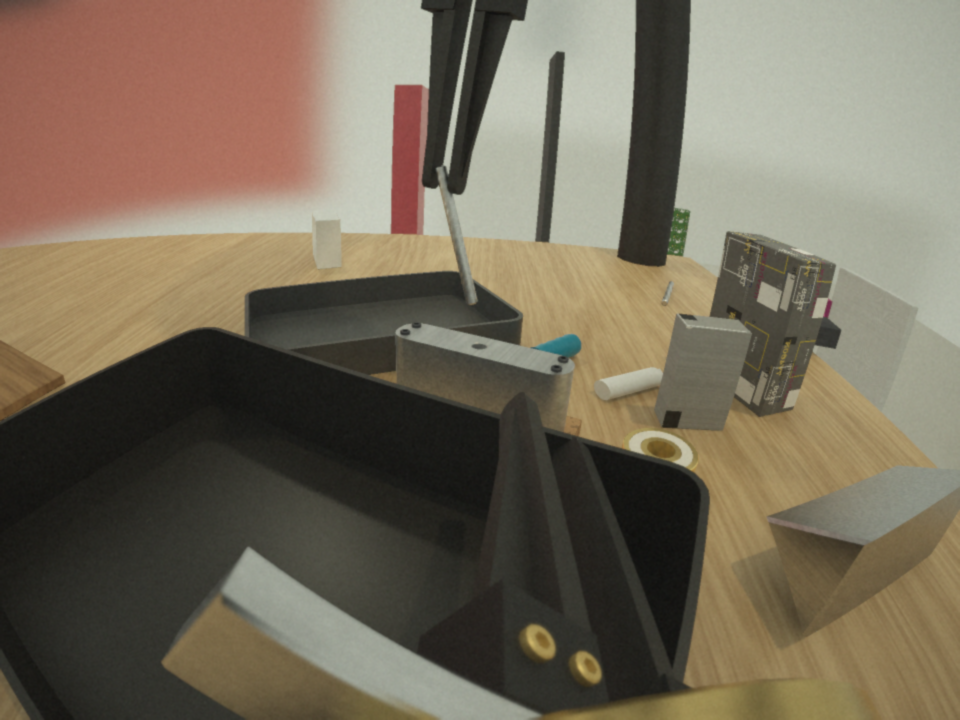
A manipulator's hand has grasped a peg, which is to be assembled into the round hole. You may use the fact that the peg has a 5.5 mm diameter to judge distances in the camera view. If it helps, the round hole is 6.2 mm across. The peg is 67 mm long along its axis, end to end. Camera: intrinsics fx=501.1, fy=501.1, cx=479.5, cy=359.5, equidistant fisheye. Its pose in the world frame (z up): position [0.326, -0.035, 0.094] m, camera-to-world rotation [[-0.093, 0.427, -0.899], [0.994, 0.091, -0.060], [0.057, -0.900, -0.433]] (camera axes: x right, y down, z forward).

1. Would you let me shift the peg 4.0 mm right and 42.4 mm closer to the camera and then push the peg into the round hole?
Not yet. Tilt the peg's rear end 16 degrees right and 7 degrees closer to the camera, pivoting on its tip. Then make that move, and slide it straight in.

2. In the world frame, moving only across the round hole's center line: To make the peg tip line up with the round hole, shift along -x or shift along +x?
+x

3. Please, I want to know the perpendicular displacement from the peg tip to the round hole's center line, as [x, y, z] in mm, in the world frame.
[42.0, 7.4, 0.0]

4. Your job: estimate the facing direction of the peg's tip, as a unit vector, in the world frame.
[0.10, 0.28, -0.95]

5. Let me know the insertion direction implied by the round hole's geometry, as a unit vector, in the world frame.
[0.00, 0.00, -1.00]
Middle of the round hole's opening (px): (479, 345)
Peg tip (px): (472, 303)
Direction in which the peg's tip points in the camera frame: [0.22, 0.93, 0.30]
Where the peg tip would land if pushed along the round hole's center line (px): (472, 309)
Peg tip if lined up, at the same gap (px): (479, 339)
